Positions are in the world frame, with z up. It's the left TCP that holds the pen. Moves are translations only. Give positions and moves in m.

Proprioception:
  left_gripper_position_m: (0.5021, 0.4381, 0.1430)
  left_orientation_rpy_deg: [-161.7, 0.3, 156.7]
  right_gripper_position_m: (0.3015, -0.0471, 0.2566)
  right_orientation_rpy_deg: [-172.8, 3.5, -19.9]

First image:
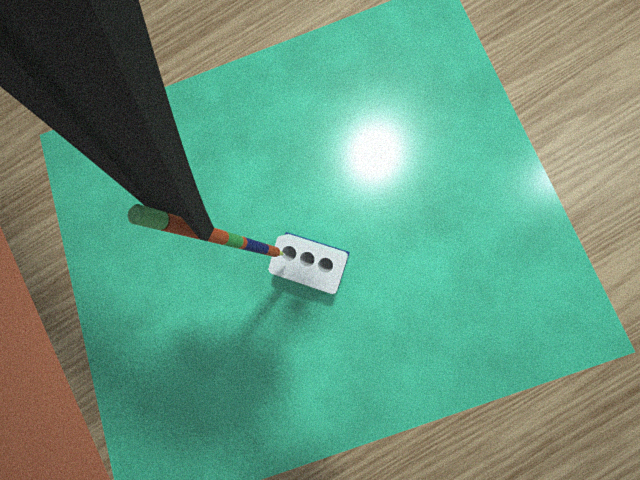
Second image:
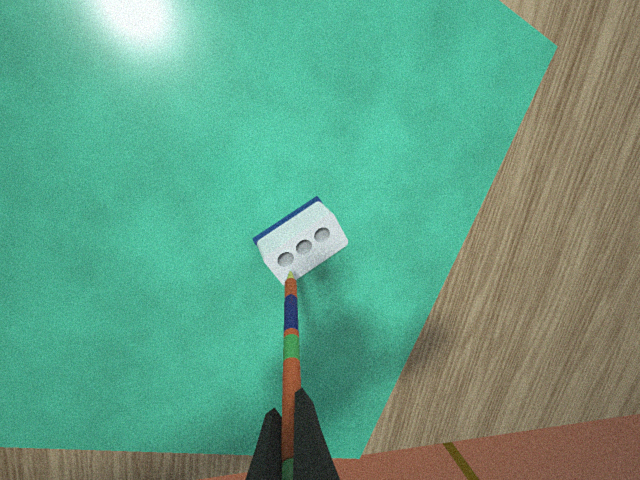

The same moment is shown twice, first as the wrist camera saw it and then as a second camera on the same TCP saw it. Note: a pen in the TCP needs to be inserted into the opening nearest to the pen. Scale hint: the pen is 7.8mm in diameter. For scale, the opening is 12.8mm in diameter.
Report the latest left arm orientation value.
[-161.7, 0.3, 156.7]
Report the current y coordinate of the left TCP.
0.4381
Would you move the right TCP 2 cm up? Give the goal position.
(0.3015, -0.0471, 0.2766)
